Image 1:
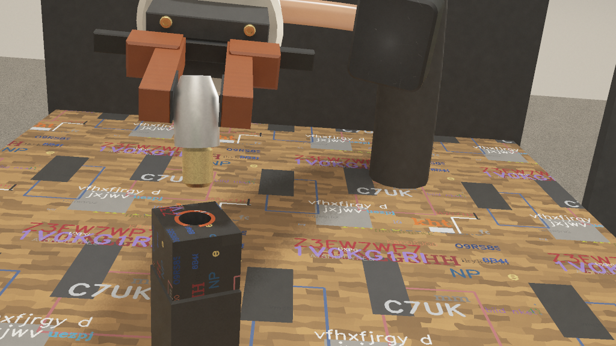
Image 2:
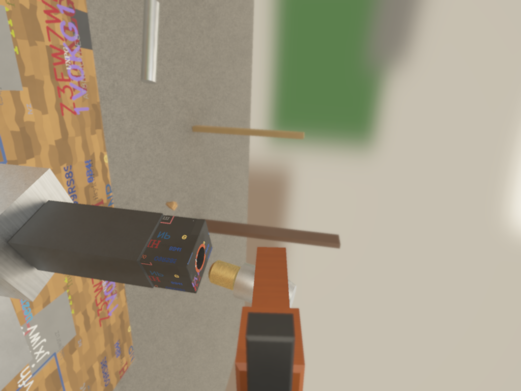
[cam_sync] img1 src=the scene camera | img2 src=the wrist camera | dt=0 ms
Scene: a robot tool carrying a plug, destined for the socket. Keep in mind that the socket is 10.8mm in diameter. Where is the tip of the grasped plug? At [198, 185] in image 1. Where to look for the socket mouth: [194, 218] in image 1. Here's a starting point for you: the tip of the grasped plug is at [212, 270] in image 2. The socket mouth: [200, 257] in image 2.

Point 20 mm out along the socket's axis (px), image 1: [195, 162]
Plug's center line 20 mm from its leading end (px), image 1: [196, 127]
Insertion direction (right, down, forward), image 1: [-0.08, 0.93, 0.35]
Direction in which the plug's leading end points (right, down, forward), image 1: [-0.01, 0.99, 0.17]
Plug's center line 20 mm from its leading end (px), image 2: [253, 284]
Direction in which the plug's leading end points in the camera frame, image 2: [-0.93, -0.22, 0.30]
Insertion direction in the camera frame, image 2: [-0.98, -0.10, 0.15]
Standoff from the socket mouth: 8.6 mm
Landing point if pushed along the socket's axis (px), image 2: [194, 267]
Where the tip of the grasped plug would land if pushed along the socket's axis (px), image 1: [197, 208]
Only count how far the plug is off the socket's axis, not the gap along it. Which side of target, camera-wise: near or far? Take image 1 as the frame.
Far.
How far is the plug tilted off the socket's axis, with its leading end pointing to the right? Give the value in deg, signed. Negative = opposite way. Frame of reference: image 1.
2.2
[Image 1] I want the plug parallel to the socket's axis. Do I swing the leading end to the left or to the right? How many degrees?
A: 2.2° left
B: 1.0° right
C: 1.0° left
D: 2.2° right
A
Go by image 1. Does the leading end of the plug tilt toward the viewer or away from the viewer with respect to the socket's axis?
Toward
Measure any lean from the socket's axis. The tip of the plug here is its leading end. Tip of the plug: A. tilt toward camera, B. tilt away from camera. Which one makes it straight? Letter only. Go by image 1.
B
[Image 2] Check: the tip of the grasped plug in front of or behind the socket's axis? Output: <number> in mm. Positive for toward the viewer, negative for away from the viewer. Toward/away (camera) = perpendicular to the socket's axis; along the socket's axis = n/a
6.5
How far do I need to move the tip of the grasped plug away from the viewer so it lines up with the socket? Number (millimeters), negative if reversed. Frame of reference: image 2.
6.5
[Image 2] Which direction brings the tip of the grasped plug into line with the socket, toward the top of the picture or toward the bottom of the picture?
Up
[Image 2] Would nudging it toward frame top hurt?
No
